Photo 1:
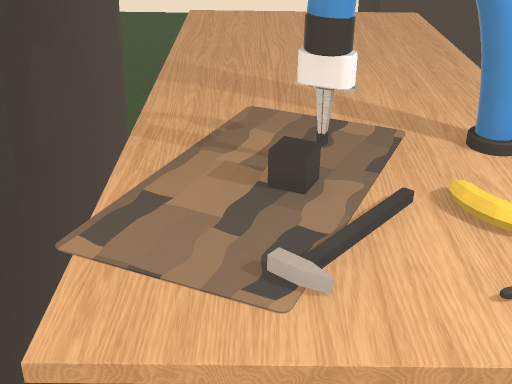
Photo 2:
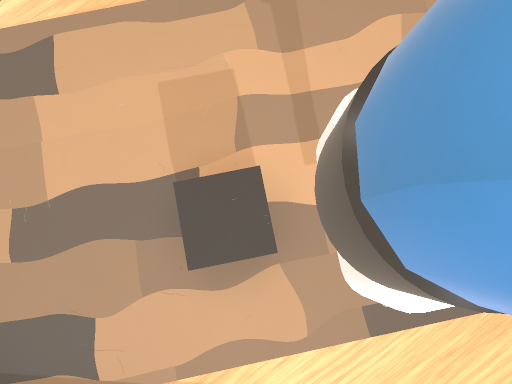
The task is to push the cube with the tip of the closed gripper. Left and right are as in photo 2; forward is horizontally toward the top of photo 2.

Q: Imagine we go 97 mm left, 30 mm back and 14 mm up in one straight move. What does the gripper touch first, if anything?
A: The cube
